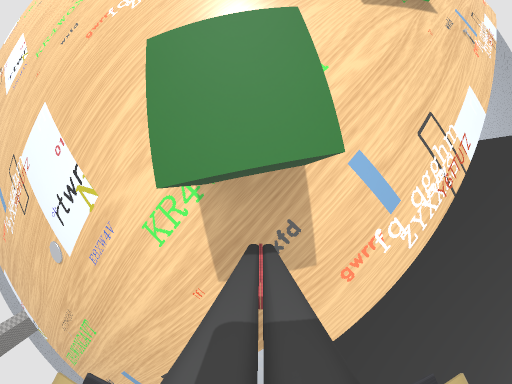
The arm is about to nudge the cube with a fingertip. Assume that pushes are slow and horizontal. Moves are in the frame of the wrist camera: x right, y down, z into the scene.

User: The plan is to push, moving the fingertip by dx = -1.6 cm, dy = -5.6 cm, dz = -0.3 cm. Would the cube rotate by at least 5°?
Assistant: Yes.
